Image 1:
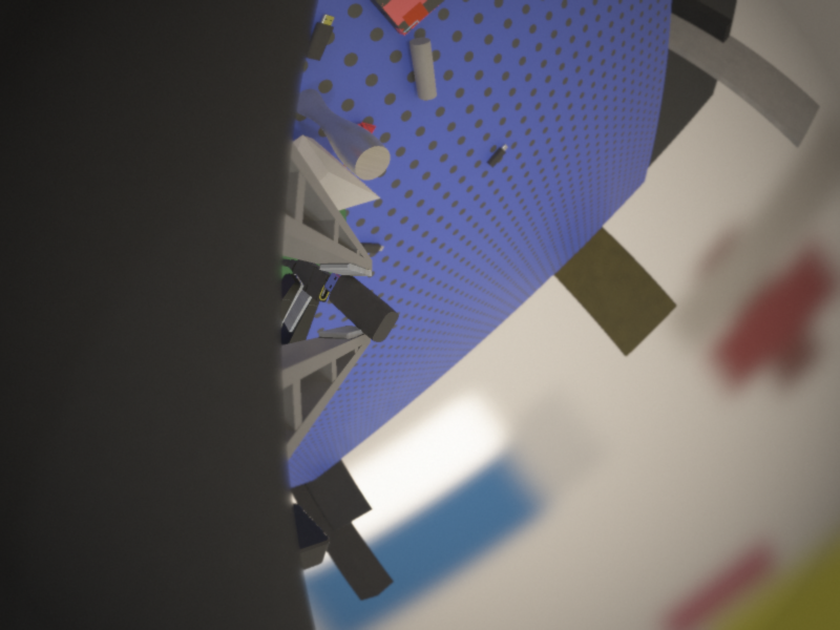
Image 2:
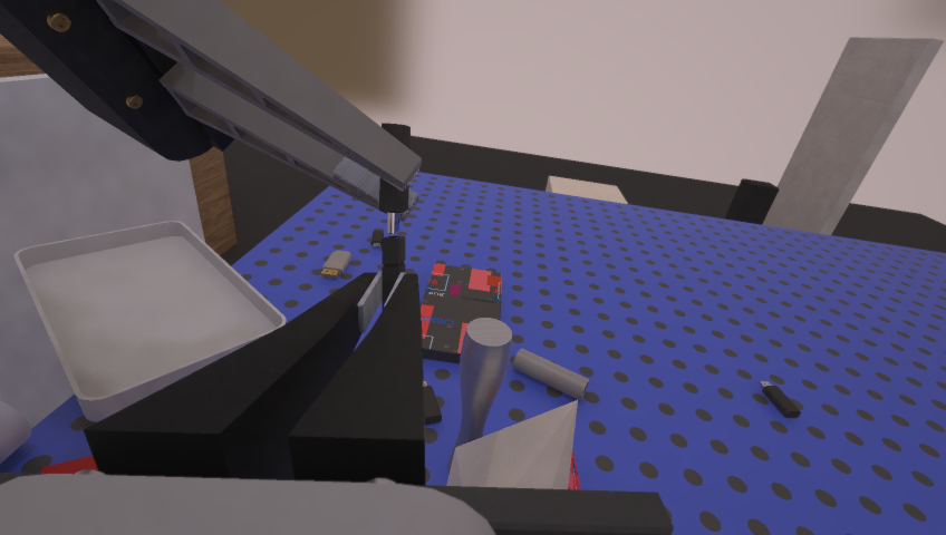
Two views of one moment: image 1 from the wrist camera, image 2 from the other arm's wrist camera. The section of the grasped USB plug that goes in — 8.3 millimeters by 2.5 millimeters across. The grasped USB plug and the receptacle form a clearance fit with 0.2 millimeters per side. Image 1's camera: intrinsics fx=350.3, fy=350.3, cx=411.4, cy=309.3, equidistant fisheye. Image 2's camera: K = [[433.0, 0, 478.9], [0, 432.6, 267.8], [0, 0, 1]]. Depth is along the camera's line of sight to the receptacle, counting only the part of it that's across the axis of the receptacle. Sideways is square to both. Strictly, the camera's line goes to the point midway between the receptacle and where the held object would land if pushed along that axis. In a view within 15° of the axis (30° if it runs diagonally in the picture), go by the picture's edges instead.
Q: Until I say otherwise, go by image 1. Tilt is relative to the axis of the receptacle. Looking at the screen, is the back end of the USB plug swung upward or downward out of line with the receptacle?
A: downward
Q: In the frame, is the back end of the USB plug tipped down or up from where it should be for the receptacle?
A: down
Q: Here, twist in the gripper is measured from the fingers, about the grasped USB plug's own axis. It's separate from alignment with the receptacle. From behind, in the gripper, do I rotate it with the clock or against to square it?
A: against
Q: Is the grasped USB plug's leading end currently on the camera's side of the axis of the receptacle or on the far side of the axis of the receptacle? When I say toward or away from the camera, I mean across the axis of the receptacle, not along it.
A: camera's side
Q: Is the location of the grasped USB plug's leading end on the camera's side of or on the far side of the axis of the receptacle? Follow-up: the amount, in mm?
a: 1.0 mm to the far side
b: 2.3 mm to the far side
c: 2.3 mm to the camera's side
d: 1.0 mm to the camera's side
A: c
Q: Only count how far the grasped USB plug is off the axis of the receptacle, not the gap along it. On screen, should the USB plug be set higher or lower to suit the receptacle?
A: lower
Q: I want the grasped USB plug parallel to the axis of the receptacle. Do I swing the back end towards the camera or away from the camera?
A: towards
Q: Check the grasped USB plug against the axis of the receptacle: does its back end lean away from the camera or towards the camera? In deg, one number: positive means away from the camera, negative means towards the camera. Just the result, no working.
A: +4
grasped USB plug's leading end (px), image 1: [330, 279]
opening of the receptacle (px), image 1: [326, 289]
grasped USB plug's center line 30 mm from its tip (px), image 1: [379, 321]
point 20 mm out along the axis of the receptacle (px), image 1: [356, 311]
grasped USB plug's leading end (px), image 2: [393, 231]
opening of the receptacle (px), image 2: [394, 236]
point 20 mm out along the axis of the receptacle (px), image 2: [393, 172]
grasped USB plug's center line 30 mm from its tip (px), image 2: [396, 136]
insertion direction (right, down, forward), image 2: [-0.03, 0.99, 0.14]
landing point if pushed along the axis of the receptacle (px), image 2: [393, 235]
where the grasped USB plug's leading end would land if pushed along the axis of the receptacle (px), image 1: [328, 277]
